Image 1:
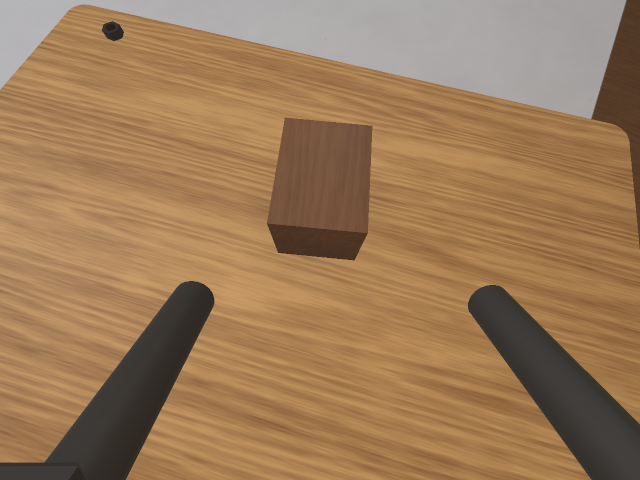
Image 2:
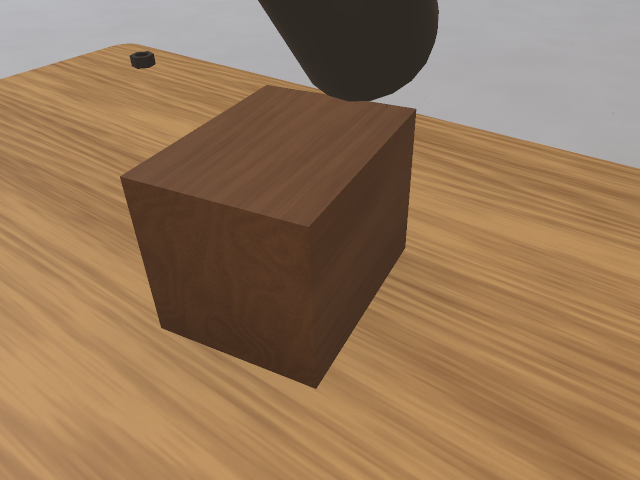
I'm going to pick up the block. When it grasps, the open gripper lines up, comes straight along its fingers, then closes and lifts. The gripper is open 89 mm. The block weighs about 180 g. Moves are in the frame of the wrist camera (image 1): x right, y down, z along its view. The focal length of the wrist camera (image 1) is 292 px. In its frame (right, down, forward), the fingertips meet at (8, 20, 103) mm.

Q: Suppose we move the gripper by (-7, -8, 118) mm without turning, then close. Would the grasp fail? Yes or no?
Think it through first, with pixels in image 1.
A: Open fingertips: (262, 256) and (379, 257)
Their height above the table: 11 mm
Way in: clear.
The fingers overlap it by 6 mm from their tips.
They only catch its edge, so the first finger pushes it aside.
Answer: Yes

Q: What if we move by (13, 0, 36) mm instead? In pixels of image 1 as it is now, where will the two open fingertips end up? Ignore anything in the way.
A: (269, 281) and (454, 283)

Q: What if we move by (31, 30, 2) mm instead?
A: (303, 378) and (550, 380)

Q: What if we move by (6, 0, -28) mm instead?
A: (197, 317) and (543, 321)

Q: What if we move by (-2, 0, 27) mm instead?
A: (233, 284) and (432, 287)

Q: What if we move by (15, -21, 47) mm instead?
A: (278, 237) and (450, 239)

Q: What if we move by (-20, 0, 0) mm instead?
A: (157, 296) and (410, 299)
